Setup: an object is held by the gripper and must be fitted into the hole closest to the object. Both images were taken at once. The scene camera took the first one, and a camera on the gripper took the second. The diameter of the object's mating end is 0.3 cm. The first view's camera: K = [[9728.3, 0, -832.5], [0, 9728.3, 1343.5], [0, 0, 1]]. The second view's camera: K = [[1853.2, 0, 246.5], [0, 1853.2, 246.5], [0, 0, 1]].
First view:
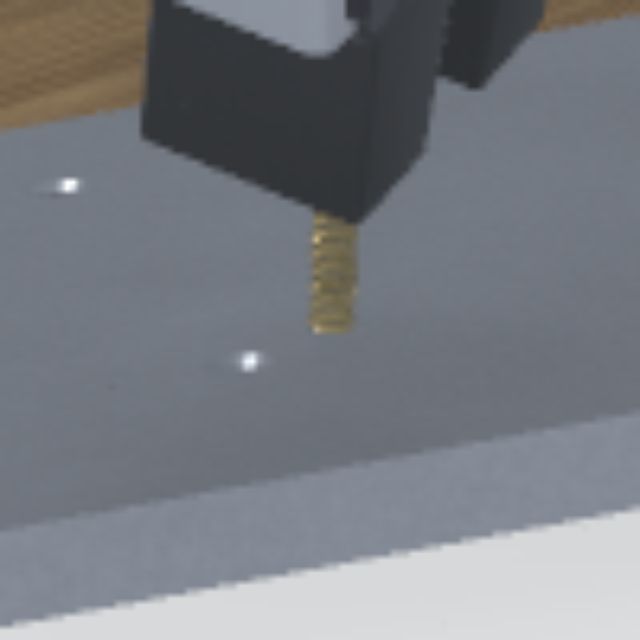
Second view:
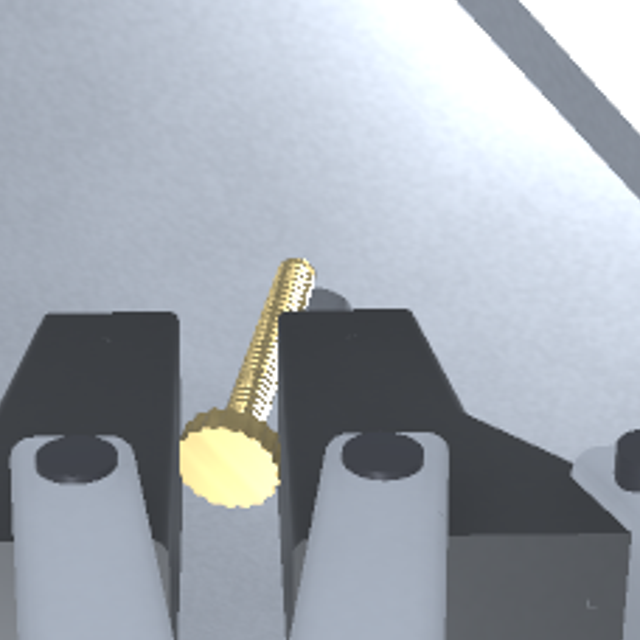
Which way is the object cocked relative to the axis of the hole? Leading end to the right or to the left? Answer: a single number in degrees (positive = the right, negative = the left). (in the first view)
-9

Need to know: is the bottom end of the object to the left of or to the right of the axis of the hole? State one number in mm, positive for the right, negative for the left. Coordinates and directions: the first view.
6

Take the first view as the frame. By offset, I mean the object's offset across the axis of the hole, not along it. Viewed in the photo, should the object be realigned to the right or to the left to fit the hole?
Left

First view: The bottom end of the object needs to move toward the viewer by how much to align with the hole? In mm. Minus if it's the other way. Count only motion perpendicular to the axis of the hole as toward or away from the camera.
-2

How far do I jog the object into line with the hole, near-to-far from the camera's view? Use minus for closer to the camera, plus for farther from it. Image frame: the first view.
+2 mm

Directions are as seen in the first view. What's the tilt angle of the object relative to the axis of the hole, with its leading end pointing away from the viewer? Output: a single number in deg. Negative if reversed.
6

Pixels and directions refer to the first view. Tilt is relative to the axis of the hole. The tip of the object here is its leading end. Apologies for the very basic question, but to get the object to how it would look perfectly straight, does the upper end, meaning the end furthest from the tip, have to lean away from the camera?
Yes
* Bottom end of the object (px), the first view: (331, 325)
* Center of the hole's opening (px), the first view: (235, 365)
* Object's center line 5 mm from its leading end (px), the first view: (335, 248)
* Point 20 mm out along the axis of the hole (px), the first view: (194, 48)
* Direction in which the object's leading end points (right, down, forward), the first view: [0.01, 0.90, 0.44]
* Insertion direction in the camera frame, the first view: [0.16, 0.93, 0.32]
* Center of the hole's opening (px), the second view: (323, 308)
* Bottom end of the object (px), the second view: (297, 272)
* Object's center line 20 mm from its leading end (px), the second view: (233, 448)
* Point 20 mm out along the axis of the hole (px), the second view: (261, 515)
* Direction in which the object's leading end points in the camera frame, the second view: [0.24, -0.58, 0.78]
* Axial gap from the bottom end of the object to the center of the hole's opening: 2 mm
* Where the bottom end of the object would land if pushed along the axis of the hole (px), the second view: (304, 251)
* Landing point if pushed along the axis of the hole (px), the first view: (336, 359)

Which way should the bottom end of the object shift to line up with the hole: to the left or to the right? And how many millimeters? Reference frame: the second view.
Right, 3 mm

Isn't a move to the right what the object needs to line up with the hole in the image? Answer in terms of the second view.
Yes
